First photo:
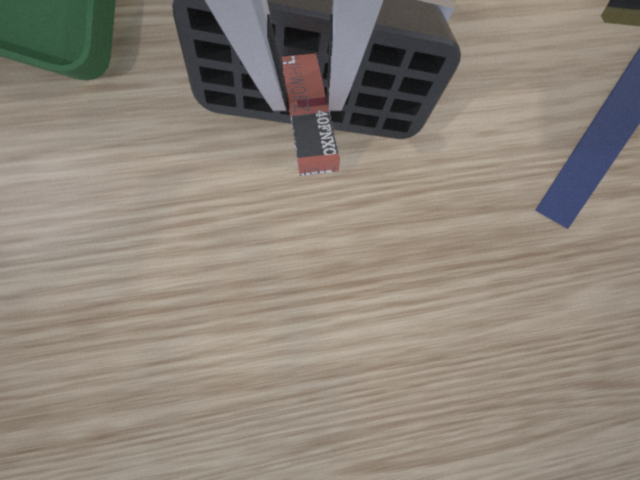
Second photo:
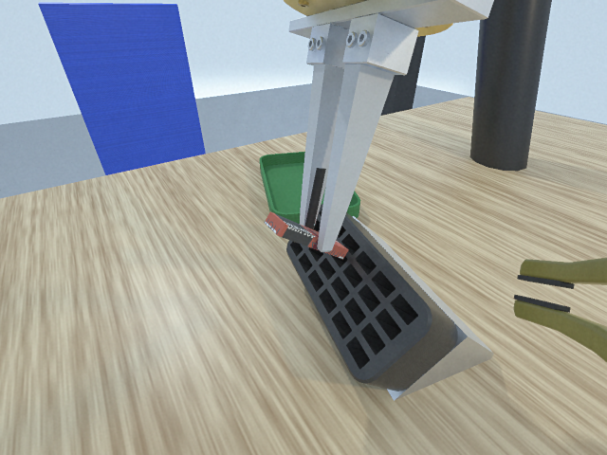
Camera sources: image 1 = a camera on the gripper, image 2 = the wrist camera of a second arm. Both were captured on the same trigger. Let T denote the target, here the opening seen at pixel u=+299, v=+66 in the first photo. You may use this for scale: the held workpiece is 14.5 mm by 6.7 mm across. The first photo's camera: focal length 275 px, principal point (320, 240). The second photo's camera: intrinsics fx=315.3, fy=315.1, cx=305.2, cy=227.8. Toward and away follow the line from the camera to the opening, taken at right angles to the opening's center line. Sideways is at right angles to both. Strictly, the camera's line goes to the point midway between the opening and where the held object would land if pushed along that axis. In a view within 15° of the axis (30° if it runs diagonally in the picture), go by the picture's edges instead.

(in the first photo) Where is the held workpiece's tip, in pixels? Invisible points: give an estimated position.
(299, 63)
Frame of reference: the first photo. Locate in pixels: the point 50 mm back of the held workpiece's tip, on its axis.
(316, 154)
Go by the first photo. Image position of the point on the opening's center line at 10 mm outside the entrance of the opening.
(298, 79)
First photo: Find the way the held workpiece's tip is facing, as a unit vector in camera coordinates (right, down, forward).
[-0.15, -0.91, 0.39]
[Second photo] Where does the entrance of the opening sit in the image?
(338, 256)
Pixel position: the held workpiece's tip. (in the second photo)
(338, 248)
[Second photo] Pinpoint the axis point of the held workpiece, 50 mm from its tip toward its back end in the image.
(282, 226)
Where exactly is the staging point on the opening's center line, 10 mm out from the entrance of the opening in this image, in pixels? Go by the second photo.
(328, 250)
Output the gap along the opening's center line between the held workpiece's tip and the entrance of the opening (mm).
4.9 mm
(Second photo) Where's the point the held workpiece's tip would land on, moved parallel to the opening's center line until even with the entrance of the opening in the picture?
(342, 251)
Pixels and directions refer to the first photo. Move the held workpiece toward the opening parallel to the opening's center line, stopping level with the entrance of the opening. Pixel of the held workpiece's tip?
(299, 57)
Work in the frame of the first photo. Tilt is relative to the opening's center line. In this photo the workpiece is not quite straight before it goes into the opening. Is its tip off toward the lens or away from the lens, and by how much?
Toward the lens, 5°
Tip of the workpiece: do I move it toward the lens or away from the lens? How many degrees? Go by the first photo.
Away from the lens, 5°
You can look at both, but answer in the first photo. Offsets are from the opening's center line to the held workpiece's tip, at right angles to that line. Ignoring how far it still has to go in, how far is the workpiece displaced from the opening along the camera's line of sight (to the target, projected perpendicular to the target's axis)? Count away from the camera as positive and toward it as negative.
-4.1 mm
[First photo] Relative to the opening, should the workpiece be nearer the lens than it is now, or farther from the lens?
Farther
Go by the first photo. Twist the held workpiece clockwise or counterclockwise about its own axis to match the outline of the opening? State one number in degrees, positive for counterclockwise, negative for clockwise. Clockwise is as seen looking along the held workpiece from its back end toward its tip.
-10
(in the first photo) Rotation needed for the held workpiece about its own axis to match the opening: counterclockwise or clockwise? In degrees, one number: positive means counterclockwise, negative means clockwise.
-10
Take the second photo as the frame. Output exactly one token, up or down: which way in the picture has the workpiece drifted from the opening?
up
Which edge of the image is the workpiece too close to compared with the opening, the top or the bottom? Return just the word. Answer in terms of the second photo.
top
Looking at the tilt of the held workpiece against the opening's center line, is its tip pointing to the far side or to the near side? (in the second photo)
Far side
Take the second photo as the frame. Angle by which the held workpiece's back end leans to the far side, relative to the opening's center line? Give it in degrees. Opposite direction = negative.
-8
